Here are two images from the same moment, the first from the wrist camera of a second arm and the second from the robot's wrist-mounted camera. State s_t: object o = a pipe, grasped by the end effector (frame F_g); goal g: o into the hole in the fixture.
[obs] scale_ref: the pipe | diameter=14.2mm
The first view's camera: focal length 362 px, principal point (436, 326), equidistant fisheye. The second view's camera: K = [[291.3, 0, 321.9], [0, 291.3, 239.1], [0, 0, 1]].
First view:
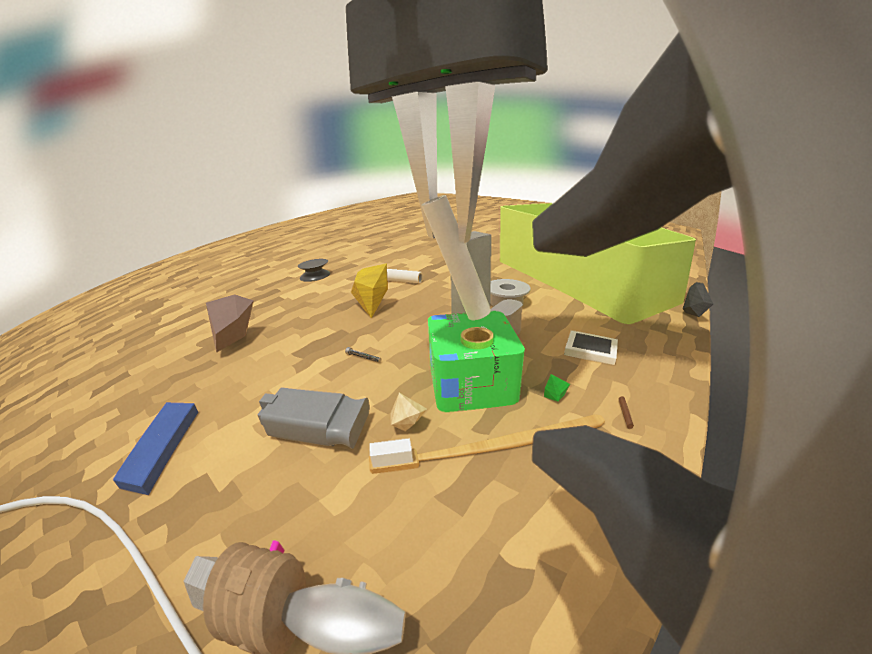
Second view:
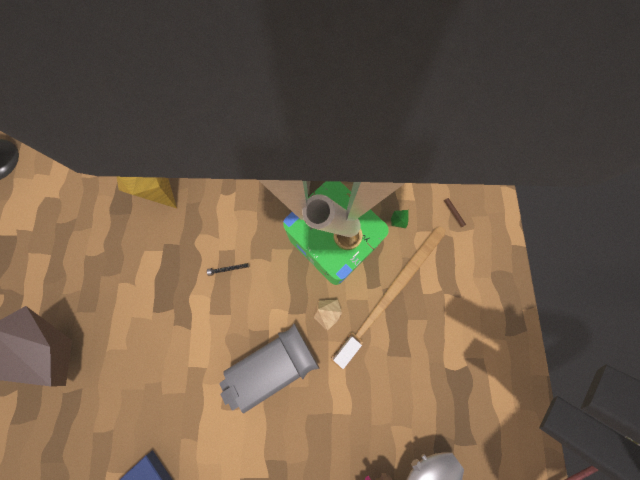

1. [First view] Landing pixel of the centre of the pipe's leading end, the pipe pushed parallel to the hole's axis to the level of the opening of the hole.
(479, 332)
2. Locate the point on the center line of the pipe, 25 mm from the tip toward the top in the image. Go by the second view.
(341, 222)
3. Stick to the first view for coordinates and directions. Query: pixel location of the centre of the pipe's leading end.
(479, 313)
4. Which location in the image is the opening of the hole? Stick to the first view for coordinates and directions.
(477, 334)
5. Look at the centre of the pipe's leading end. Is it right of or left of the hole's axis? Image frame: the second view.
Left
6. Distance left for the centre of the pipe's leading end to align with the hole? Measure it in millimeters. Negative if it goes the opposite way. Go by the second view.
-1.1
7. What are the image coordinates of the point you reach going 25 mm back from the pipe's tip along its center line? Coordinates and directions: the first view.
(464, 276)
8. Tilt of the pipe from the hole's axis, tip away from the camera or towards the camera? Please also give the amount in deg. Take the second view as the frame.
17° away
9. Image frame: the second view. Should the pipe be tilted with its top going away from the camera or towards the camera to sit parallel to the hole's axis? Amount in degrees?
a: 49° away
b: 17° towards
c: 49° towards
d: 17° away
d
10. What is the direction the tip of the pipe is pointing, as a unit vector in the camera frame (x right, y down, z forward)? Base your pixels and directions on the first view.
[0.38, 0.83, 0.41]
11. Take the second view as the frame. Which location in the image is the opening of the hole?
(348, 234)
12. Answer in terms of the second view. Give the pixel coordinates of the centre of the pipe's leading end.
(349, 226)
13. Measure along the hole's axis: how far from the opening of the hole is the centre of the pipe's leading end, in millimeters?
13.0 mm
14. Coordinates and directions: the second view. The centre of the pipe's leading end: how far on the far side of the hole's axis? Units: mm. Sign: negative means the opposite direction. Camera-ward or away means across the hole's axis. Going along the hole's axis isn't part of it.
2.2
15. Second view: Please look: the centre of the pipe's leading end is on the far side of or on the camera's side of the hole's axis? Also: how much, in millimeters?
2.2 mm to the far side
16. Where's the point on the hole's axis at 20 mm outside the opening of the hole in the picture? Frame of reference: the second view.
(351, 226)
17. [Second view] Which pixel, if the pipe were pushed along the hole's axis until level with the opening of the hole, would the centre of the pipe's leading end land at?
(347, 231)
